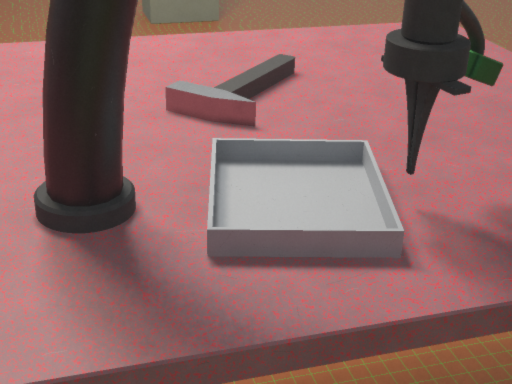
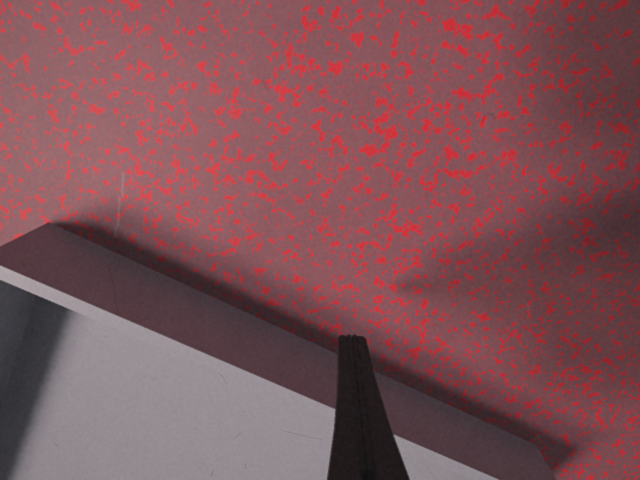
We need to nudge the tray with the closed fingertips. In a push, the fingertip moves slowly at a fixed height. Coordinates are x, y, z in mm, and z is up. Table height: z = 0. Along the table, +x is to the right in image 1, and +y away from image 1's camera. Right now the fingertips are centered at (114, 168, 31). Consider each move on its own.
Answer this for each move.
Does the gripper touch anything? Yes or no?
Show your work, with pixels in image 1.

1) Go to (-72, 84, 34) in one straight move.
Path of the gripper's tip: (410, 173) to (206, 208)
Height above the table: 31 mm to 34 mm
Nothing is in the way.
Answer: No

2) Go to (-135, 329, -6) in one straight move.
Path of the gripper's tip: (410, 173) to (163, 136)
Height above the table: 31 mm to -6 mm
After 144 mm, a finger hits the tray at (279, 140).
Answer: Yes

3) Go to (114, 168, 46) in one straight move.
Path of the gripper's tip: (410, 173) to (412, 158)
Height above the table: 31 mm to 46 mm
Nothing is in the way.
Answer: No
